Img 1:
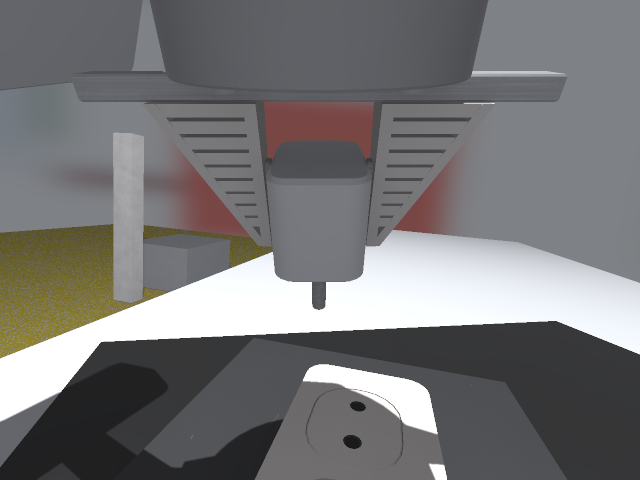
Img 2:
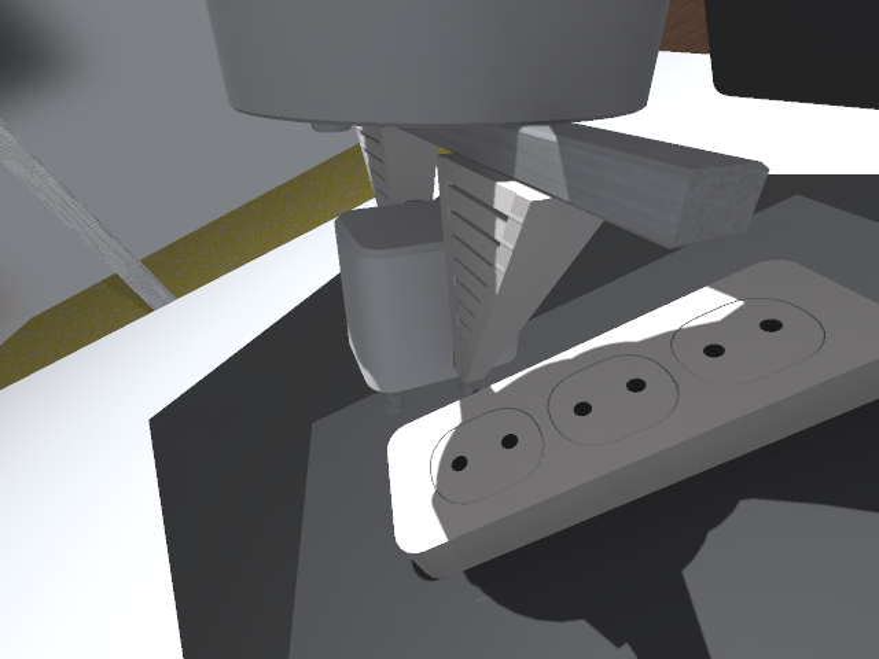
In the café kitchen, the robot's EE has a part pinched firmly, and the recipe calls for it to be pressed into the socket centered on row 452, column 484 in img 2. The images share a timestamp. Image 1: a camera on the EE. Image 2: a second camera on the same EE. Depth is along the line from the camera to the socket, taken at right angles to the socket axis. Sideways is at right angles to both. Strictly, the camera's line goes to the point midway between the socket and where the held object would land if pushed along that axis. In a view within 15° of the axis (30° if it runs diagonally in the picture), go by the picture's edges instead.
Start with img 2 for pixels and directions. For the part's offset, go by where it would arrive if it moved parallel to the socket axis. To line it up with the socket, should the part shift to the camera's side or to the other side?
the other side

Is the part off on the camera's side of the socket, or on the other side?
the camera's side

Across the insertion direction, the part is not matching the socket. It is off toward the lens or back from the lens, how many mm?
Toward the lens, 17 mm.

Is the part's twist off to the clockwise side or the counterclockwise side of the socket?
counterclockwise

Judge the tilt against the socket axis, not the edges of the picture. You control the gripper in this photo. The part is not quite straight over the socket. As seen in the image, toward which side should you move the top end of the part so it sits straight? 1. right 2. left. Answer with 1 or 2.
2
